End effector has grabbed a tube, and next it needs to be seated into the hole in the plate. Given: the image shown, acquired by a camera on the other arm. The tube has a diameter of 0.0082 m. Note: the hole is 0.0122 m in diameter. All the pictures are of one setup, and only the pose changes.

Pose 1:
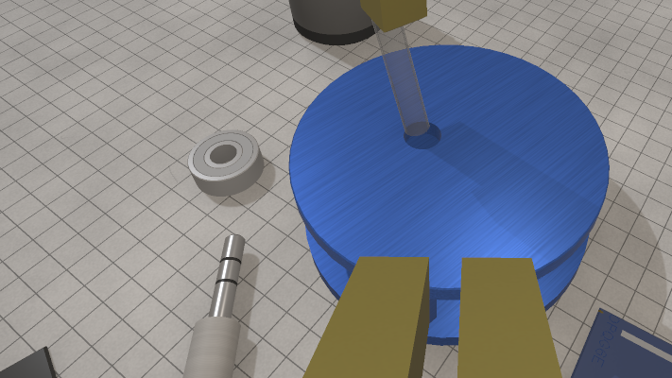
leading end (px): (417, 128)
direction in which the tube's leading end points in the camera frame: [0.17, 0.78, 0.60]

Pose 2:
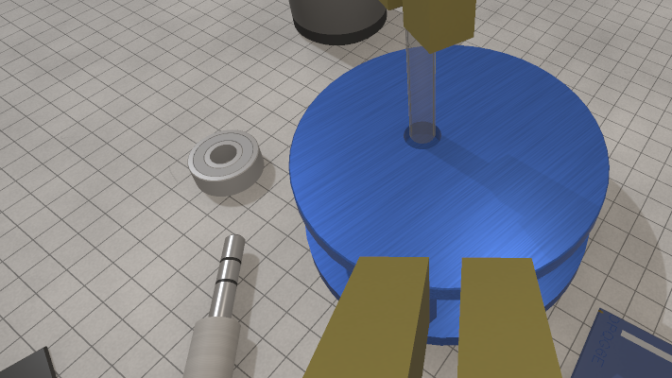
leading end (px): (422, 134)
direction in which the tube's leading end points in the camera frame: [-0.04, 0.70, 0.71]

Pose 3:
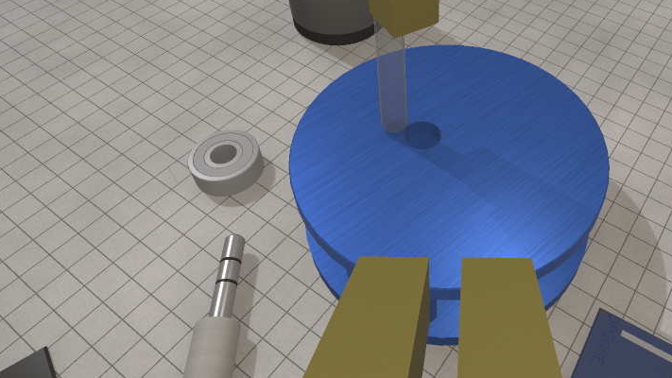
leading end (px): (394, 123)
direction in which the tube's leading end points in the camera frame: [-0.05, 0.71, 0.70]

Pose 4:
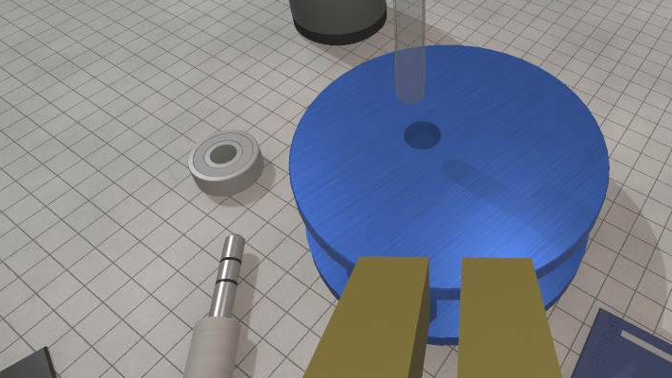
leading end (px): (410, 94)
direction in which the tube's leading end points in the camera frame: [-0.06, 0.72, 0.69]

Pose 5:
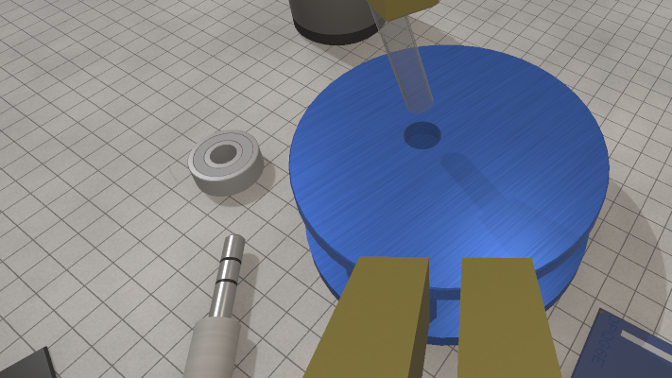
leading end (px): (419, 102)
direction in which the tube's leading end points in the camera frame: [0.15, 0.59, 0.79]

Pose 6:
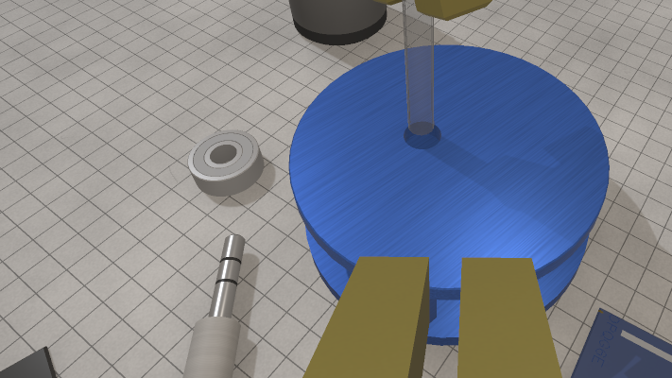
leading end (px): (421, 125)
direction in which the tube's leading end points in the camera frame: [-0.04, 0.70, 0.71]

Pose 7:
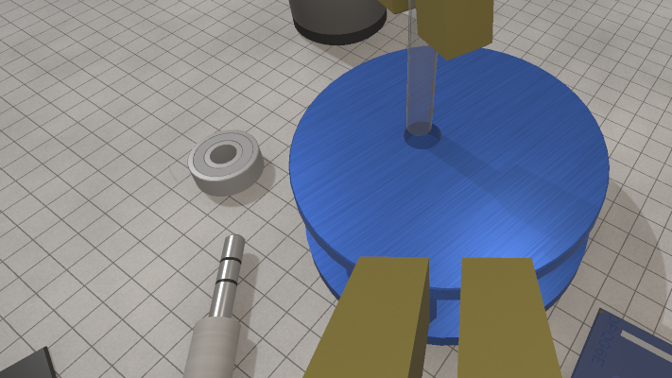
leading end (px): (418, 125)
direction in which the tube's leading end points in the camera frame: [-0.09, 0.62, 0.78]

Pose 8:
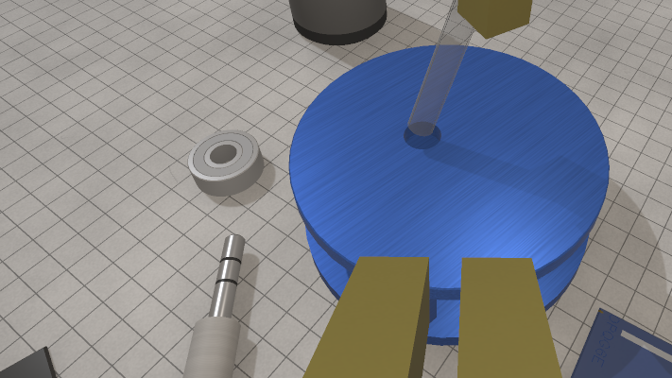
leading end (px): (420, 127)
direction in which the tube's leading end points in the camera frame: [-0.32, 0.73, 0.60]
